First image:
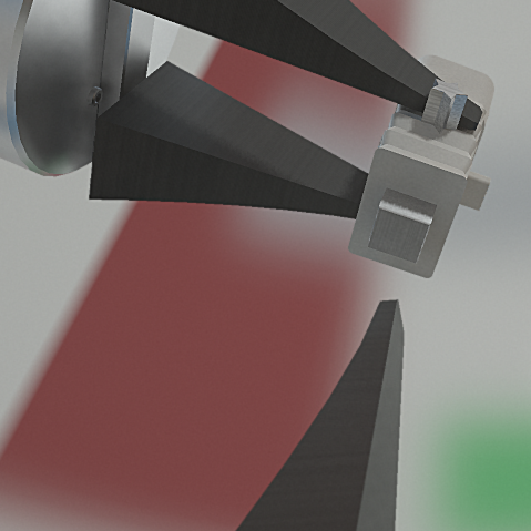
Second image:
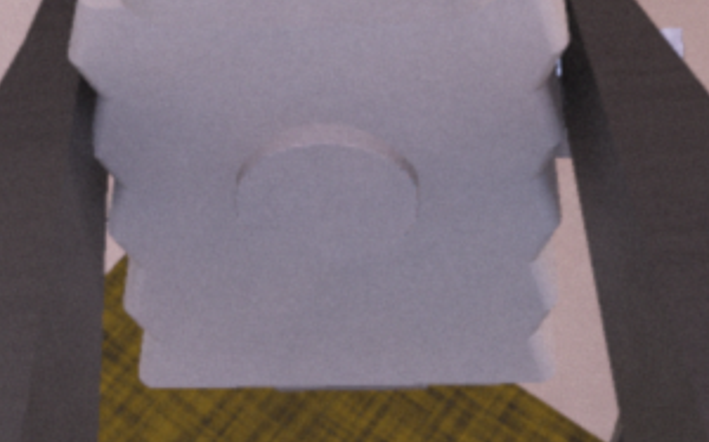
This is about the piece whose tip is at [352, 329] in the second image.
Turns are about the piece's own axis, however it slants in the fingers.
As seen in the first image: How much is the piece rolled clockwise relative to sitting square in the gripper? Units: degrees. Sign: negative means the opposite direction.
-4
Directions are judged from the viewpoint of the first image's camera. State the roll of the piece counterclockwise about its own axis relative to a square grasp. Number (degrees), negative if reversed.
4
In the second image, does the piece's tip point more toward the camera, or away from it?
away
